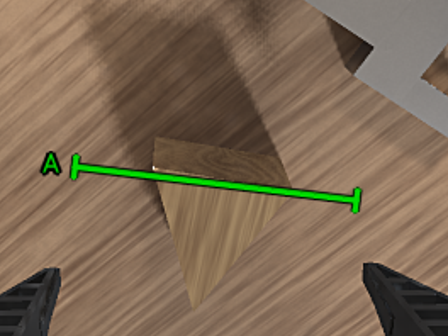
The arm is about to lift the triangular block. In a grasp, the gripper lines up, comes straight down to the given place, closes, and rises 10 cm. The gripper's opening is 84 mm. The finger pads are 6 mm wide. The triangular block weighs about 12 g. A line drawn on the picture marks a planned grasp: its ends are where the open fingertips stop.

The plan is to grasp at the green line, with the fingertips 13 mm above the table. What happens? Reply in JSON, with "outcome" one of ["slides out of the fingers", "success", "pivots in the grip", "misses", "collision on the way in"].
{"outcome": "success"}
